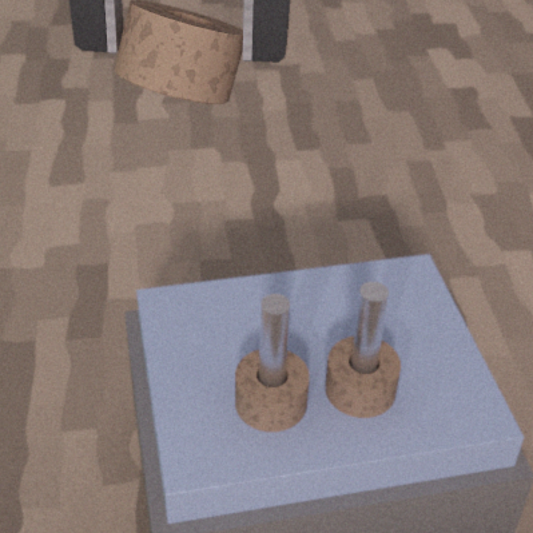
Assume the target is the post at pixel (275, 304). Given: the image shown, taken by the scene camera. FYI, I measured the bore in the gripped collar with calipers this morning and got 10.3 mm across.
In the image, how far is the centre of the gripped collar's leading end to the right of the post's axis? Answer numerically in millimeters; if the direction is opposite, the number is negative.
-25
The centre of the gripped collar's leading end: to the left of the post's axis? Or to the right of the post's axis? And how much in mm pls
25 mm left
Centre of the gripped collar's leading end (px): [172, 85]
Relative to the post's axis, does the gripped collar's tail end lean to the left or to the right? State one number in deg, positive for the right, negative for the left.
15
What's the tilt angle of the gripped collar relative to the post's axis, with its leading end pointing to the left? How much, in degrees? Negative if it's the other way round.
15
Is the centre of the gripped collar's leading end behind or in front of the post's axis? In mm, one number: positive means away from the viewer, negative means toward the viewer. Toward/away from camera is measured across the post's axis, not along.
-33
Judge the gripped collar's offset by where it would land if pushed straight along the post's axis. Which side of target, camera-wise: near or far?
Near.
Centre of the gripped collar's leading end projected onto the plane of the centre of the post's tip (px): [186, 390]
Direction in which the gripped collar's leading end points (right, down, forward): [-0.27, 0.91, 0.30]
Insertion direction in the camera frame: [-0.03, 0.77, 0.64]
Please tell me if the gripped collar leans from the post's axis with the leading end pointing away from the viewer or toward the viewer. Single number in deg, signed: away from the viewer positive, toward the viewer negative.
-21
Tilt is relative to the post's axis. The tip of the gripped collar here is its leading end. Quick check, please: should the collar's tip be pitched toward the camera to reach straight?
No
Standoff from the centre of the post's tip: 95 mm
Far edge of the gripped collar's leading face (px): [170, 74]
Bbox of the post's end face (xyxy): [260, 293, 290, 314]
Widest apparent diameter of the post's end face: 29 px
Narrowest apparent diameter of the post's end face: 20 px
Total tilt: 26 deg
